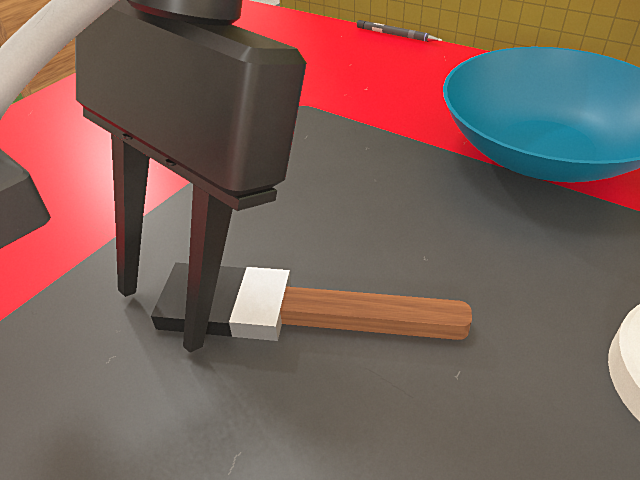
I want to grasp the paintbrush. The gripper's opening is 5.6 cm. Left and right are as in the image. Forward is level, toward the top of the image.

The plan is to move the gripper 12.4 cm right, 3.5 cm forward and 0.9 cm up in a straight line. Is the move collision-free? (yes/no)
no
